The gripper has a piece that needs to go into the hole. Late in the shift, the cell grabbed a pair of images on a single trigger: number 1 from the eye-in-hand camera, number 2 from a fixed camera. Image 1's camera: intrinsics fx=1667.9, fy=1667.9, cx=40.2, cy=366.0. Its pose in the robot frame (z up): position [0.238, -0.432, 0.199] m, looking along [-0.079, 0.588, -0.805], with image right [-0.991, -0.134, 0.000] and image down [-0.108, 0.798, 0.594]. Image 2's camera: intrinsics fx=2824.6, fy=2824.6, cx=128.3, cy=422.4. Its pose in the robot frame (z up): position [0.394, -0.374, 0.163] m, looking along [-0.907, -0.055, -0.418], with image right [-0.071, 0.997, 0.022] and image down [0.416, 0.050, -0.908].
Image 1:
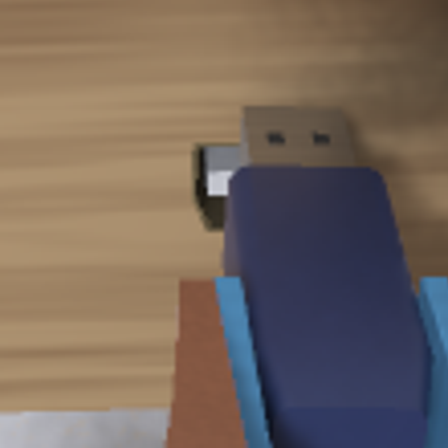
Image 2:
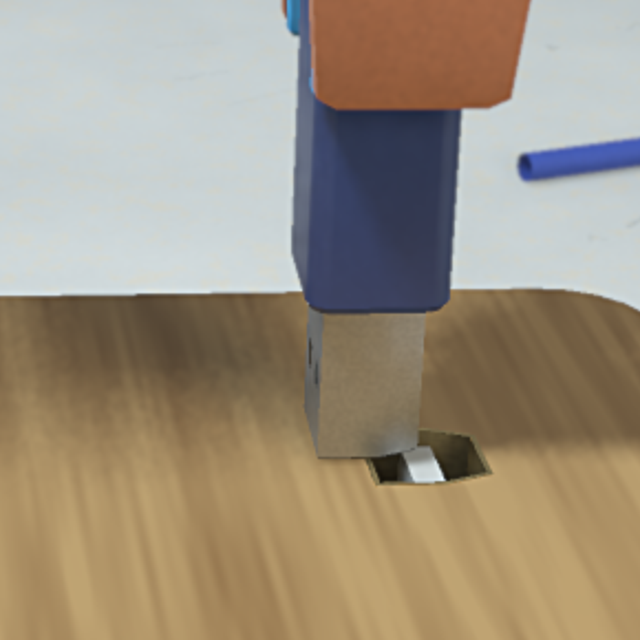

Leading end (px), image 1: (288, 145)
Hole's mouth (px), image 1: (247, 187)
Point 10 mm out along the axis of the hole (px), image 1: (260, 252)
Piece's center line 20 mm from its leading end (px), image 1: (312, 277)
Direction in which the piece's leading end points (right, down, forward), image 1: [0.03, -0.58, 0.81]
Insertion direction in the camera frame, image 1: [0.00, -0.59, 0.80]
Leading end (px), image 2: (360, 434)
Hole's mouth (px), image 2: (423, 456)
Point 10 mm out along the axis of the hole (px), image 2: (433, 326)
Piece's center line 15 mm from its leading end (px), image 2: (370, 241)
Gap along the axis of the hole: 0.3 mm
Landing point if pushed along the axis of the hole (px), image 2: (360, 438)
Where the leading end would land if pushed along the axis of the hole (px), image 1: (287, 143)
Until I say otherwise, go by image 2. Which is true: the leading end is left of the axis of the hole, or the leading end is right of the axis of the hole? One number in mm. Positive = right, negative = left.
-4.6
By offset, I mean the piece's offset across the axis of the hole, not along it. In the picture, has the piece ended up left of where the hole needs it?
Yes
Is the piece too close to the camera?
No.
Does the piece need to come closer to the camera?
Yes.
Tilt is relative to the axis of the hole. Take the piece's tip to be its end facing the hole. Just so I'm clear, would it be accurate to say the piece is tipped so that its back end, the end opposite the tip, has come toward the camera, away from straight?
Yes
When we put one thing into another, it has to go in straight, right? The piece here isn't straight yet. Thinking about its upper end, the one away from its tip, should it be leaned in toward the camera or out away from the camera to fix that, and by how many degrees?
Out away from the camera, 2.1 degrees.
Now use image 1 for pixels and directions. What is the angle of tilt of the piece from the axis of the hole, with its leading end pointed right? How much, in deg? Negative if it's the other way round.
1.6
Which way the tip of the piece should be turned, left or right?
It should be turned to the left.
